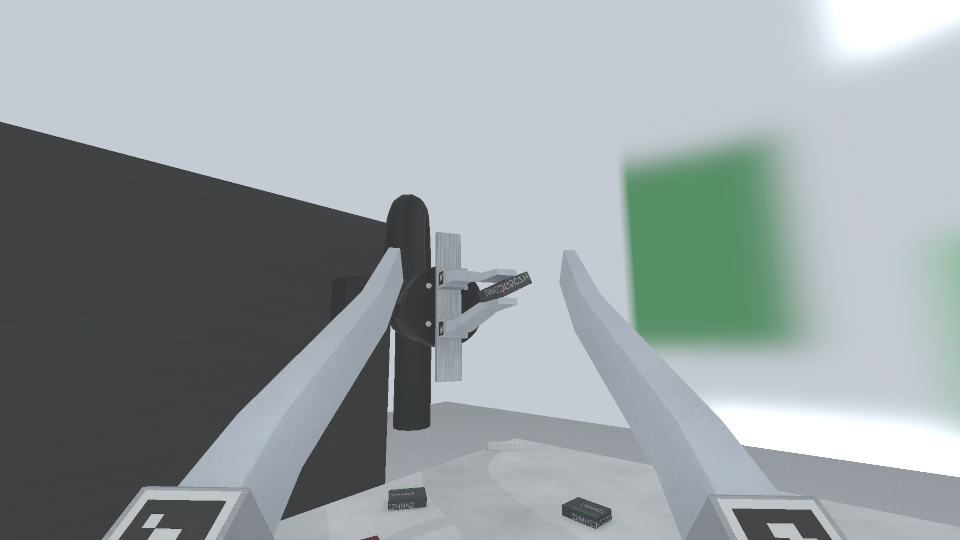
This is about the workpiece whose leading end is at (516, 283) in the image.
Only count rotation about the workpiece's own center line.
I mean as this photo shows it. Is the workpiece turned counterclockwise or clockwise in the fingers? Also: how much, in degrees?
24.8 degrees counterclockwise
